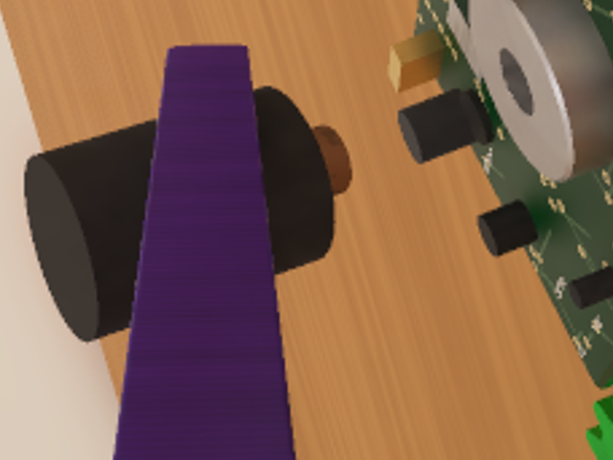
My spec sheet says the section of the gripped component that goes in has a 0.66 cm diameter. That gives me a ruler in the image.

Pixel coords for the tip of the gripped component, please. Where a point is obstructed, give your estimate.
(334, 158)

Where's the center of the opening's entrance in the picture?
(515, 82)

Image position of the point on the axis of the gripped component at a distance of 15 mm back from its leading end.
(190, 205)

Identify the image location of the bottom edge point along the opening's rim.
(529, 115)

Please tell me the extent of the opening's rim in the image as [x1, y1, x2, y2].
[499, 48, 533, 115]

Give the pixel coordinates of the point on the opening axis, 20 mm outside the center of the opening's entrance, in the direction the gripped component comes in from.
(328, 155)

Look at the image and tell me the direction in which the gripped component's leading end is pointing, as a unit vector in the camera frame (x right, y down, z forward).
[0.89, -0.22, 0.40]

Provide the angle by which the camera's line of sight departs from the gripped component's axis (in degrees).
64 deg

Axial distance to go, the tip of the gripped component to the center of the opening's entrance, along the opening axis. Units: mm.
20.2 mm

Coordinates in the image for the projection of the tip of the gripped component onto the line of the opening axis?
(326, 156)

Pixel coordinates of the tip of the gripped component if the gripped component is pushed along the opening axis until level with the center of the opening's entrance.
(528, 81)

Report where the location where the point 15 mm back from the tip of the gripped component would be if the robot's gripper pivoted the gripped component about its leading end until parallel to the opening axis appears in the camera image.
(184, 216)

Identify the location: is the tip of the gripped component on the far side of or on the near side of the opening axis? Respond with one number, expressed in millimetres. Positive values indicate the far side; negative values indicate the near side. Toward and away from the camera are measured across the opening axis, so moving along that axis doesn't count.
-3.8

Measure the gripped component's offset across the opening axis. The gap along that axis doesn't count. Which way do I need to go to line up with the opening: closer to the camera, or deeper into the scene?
Deeper into the scene.

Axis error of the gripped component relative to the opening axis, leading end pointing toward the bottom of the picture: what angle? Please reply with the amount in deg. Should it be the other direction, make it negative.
3

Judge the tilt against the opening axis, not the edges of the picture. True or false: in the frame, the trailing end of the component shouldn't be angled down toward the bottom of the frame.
False

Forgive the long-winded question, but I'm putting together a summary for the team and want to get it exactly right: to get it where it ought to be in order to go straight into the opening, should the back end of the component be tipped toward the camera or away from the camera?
Away

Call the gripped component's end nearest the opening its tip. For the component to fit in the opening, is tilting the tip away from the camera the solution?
No
